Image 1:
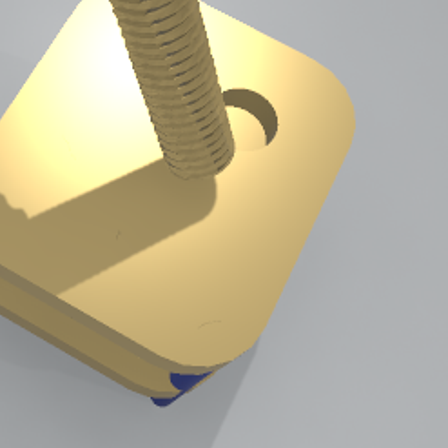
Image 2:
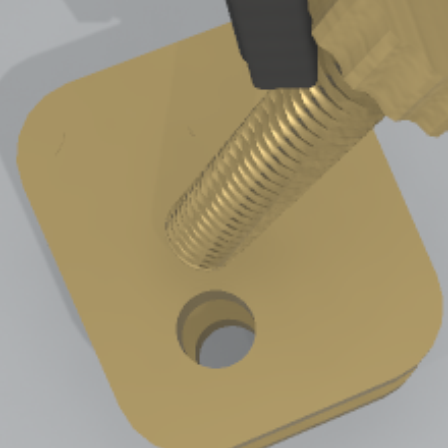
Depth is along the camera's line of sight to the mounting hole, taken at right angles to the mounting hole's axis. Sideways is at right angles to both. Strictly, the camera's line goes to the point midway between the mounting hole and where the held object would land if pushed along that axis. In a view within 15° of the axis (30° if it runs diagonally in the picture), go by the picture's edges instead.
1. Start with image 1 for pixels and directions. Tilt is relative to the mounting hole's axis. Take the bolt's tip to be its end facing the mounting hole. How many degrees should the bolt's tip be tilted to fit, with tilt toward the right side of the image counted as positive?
-29°
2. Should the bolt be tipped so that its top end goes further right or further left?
right
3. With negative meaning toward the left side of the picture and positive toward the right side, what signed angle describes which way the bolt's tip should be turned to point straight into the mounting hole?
-29°
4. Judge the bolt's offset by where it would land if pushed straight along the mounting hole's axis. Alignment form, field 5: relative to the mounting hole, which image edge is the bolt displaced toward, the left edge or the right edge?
Left edge
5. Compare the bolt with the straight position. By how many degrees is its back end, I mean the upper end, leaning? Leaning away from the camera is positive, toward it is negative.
+2°
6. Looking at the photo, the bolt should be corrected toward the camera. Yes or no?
No
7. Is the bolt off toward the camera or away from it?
toward
